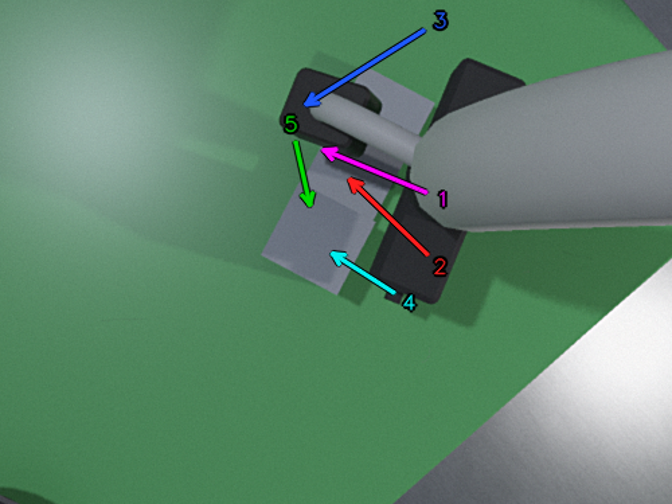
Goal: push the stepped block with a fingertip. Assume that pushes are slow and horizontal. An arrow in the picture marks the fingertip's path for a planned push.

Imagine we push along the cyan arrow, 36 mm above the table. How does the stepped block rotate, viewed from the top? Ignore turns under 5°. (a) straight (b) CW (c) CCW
b
